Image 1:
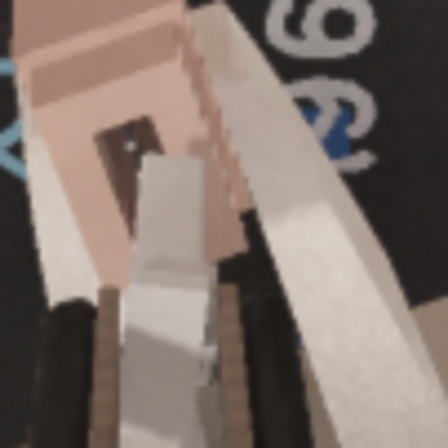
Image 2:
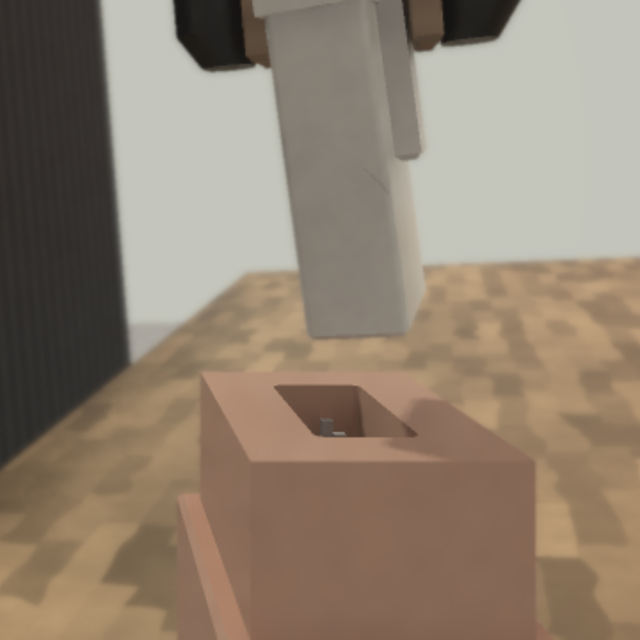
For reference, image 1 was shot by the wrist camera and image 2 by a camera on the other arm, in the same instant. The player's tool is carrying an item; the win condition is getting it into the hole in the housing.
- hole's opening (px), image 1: (142, 180)
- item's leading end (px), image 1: (168, 213)
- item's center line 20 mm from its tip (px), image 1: (160, 364)
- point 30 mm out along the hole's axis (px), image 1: (174, 382)
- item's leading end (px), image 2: (370, 315)
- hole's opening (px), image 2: (339, 408)
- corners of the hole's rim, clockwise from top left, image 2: (271, 385), (358, 385), (421, 437), (315, 437)
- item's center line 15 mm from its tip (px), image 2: (337, 65)
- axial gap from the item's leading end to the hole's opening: 6 mm
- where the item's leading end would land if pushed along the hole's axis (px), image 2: (370, 411)
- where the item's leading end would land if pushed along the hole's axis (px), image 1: (162, 182)
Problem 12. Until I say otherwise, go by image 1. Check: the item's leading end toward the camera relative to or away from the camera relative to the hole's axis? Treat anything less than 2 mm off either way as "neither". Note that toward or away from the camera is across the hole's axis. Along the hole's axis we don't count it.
neither
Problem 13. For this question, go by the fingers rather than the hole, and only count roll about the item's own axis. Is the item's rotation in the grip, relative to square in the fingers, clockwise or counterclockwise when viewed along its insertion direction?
Clockwise
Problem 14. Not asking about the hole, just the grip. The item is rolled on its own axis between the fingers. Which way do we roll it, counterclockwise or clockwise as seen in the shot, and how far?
Counterclockwise, 6°
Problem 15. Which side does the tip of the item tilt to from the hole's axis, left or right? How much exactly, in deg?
right, 8 degrees
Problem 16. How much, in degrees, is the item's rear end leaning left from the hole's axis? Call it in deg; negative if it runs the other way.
8
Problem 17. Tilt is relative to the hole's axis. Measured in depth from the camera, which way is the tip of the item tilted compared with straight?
Toward the camera
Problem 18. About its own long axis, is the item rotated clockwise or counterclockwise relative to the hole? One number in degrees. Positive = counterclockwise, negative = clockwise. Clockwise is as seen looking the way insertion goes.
-24
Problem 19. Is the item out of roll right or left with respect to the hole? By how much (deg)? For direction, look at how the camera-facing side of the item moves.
right, 24 degrees
